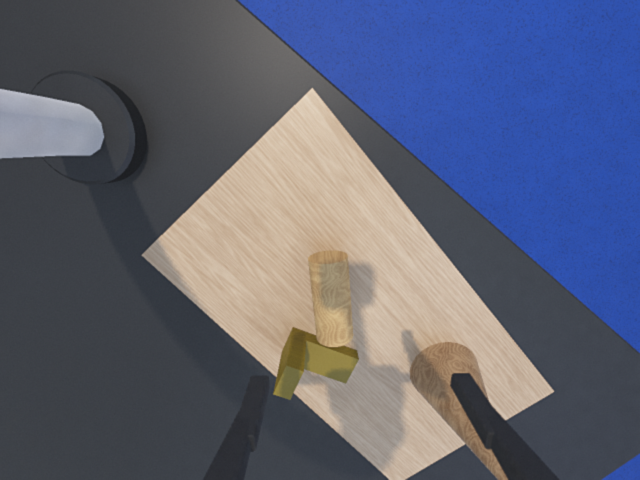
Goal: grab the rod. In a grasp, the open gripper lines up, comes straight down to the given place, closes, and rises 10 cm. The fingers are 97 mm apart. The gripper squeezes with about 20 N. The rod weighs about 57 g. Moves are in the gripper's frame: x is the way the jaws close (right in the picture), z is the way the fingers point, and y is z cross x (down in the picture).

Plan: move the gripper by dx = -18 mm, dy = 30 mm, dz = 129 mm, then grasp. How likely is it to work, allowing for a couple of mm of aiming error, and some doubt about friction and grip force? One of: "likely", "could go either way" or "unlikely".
likely

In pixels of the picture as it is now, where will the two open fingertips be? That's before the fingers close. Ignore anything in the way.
[275, 309] and [373, 308]

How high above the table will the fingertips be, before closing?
18 mm

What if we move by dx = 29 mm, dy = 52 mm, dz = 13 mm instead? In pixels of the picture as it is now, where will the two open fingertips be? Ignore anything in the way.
[324, 434] and [479, 432]

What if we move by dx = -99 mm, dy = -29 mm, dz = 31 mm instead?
[115, 307] and [272, 304]

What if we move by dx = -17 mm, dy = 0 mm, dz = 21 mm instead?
[247, 356] and [407, 354]

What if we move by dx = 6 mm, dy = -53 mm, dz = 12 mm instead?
[277, 281] and [462, 278]

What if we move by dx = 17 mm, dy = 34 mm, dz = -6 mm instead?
[302, 439] and [479, 437]

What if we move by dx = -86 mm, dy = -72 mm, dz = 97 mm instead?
[176, 216] and [298, 214]

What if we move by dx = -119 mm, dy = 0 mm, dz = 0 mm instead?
[50, 384] and [229, 382]

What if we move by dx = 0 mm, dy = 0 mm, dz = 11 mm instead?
[272, 367] and [442, 365]
